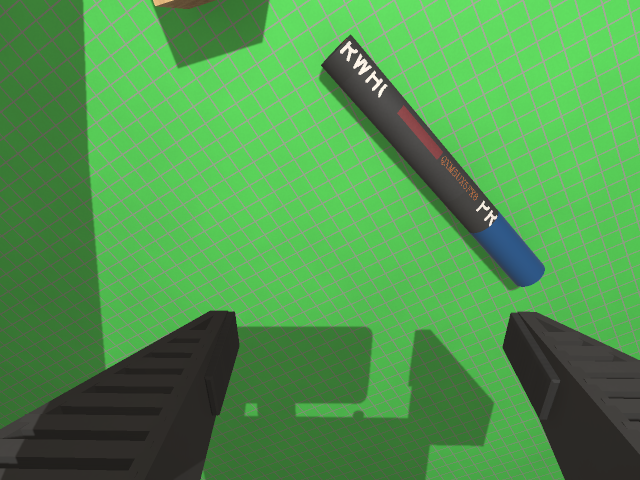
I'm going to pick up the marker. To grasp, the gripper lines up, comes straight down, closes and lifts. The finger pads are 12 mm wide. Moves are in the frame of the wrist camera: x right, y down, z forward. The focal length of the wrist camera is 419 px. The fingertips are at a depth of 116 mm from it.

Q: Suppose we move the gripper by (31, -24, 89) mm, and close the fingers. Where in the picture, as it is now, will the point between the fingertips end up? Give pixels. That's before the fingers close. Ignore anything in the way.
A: (412, 242)

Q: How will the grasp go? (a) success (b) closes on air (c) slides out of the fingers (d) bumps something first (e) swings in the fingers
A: d

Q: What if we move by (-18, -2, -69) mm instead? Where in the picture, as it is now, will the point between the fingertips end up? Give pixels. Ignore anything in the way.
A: (288, 442)

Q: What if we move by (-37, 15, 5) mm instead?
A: (239, 377)

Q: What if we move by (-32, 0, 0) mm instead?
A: (253, 329)

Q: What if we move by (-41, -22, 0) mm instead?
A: (222, 250)

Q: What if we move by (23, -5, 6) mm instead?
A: (445, 308)

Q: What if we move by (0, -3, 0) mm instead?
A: (370, 317)
